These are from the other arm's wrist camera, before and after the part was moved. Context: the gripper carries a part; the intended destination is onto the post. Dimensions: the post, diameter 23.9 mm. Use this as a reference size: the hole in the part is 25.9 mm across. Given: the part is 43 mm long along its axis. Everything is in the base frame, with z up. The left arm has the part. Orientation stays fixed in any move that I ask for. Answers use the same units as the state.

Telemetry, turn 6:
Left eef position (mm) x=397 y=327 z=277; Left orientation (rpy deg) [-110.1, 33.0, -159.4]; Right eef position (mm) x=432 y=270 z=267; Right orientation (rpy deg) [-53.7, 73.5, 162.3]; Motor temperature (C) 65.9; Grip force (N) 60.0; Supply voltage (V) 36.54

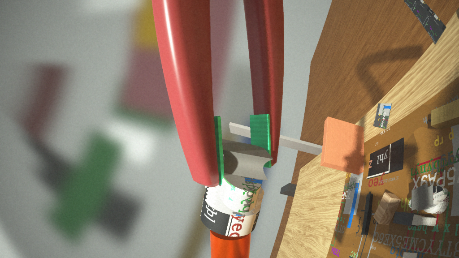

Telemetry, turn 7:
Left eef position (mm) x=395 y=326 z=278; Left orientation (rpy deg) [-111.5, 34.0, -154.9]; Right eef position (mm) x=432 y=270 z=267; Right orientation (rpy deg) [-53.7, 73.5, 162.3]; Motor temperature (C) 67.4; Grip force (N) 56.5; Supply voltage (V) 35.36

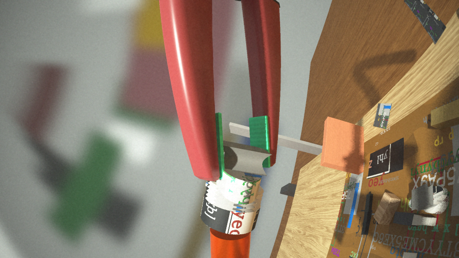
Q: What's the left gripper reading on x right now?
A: 395 mm
